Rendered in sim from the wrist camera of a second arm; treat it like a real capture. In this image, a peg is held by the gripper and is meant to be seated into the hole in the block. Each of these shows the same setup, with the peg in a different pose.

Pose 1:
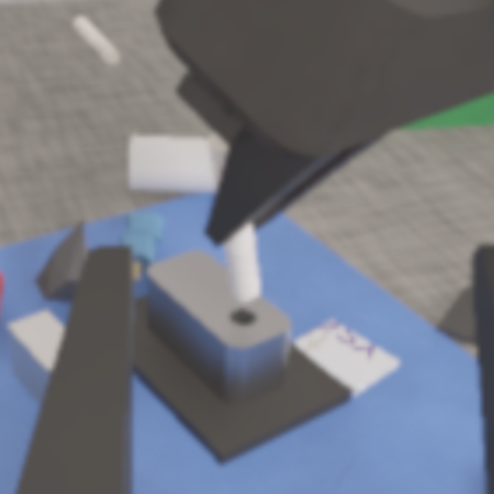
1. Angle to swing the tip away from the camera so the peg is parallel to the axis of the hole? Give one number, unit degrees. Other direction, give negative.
-15.3
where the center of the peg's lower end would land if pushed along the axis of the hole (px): (242, 320)
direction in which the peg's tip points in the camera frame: [0.13, 0.64, 0.76]

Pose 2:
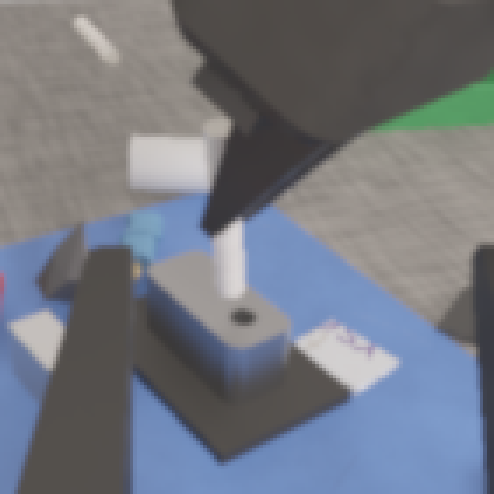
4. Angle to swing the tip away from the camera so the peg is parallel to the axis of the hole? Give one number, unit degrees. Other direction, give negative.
-10.5
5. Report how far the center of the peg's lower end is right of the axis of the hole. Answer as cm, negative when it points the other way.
-0.47
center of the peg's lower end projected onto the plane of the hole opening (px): (228, 316)
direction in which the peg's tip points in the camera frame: [0.07, 0.70, 0.71]

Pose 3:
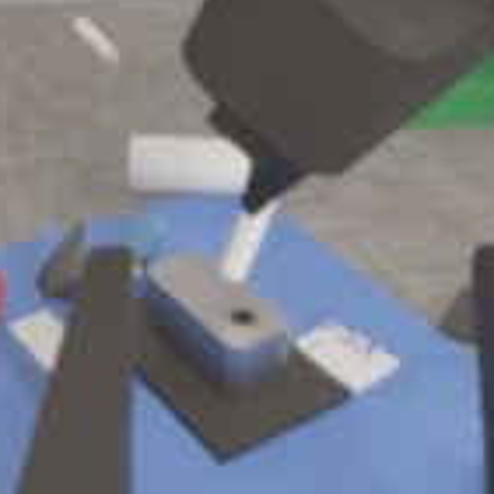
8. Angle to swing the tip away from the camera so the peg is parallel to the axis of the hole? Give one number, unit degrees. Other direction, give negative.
+4.3
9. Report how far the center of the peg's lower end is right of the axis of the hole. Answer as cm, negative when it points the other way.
-0.49
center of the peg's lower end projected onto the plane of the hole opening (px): (230, 293)
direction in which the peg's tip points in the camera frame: [-0.32, 0.80, 0.51]

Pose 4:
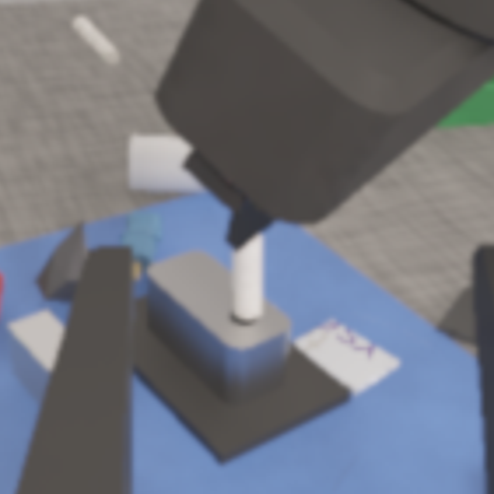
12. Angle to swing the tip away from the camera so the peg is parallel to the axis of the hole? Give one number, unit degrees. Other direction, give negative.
+7.1
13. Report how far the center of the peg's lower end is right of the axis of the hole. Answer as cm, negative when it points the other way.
+0.15
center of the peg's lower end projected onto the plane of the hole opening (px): (247, 314)
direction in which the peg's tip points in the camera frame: [0.03, 0.88, 0.47]

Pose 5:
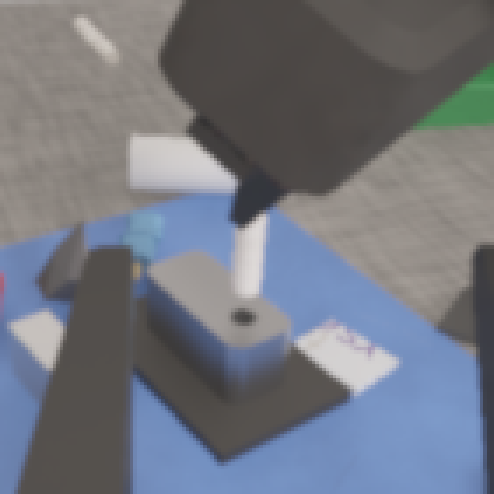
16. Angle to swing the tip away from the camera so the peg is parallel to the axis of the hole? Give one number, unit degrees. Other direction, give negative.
0.0
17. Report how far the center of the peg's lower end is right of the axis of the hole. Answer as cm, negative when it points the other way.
0.00
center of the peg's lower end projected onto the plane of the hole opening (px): (242, 317)
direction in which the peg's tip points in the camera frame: [-0.04, 0.81, 0.58]

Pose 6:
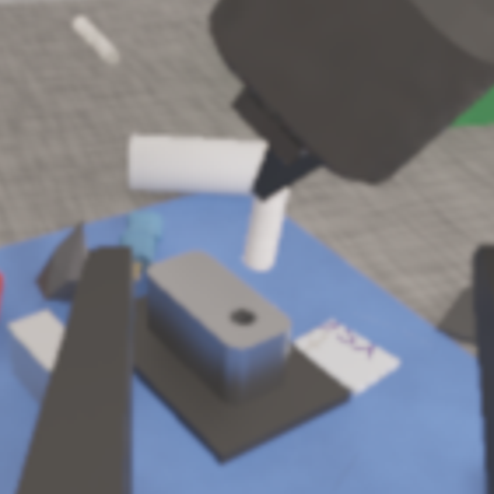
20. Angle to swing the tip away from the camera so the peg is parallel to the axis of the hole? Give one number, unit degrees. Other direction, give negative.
-3.2
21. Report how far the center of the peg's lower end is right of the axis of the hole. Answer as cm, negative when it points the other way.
+0.33
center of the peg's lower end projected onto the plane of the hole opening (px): (252, 324)
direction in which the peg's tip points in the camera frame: [-0.11, 0.77, 0.63]
